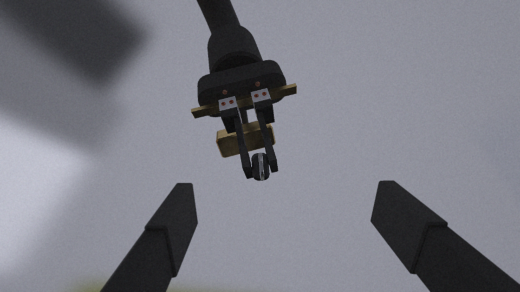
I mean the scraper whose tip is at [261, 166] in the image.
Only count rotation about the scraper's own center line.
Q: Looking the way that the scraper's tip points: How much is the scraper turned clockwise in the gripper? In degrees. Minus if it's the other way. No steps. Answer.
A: -9.5
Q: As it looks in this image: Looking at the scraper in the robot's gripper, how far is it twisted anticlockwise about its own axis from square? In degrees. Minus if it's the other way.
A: -9.5
